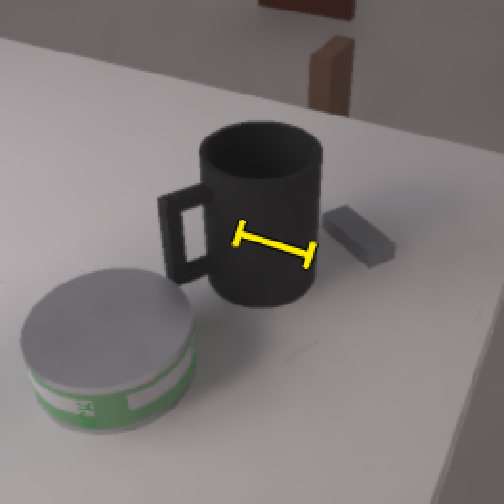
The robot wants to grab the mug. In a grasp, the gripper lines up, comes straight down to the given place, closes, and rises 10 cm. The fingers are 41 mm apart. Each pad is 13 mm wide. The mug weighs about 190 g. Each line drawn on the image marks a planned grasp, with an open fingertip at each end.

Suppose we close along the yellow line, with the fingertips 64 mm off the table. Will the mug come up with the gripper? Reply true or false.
false
